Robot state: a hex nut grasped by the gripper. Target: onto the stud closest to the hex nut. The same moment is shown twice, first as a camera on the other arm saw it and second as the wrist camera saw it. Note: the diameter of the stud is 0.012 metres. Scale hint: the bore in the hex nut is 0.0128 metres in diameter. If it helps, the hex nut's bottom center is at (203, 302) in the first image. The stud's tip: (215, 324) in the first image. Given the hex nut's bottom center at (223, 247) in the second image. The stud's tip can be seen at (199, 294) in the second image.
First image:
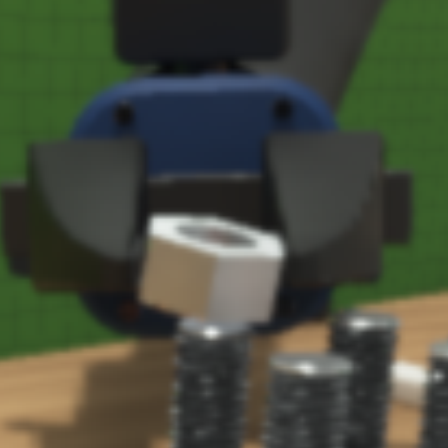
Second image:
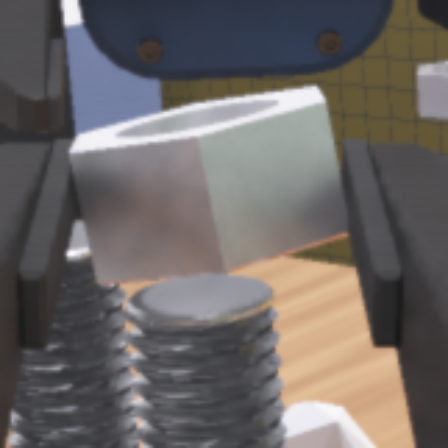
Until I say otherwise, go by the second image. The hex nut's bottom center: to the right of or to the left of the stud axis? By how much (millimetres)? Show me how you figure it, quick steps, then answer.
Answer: Bottom at (223, 247), stud at (199, 294)
Gap along the axis ≈ 3.4 mm
Pushed straight on, it lands at (227, 289)
Its miss has a component of 27.8 px right
Scale that way ≈ 12.98 px/mm
Offset = 27.8 / 12.98 = 2.1 mm
=> 2.1 mm right
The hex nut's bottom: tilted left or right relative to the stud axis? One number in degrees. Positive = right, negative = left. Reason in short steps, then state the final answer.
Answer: Bottom at (223, 247)
10 mm back along its center line: (197, 121)
If it were straight, that would be at (212, 120)
The difference has a component of 15.3 px left
At about 13.18 px/mm, that's 15.3 / 13.18 = 1.2 mm
Its tail end leans asin(1.2 / 10) = 7° that way, so its bottom points right
=> 7
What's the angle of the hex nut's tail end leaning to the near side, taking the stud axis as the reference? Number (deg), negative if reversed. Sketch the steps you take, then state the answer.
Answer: Bottom at (223, 247)
10 mm back along its center line: (197, 121)
If it were straight, that would be at (212, 120)
The difference has a component of 2.1 px to the far side
At about 2.56 px/mm, that's 2.1 / 2.56 = 0.8 mm
Its tail end leans asin(0.8 / 10) = 5° that way, so its bottom points to the near side
=> -5
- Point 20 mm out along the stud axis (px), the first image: (225, 190)
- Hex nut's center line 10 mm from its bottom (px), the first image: (216, 237)
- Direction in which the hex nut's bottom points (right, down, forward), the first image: [-0.16, 0.89, 0.43]
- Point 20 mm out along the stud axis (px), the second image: (177, 37)
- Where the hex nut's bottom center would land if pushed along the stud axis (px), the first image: (201, 324)
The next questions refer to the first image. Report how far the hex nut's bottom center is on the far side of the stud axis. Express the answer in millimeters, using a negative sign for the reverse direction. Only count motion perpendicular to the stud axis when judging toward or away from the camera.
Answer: -0.7
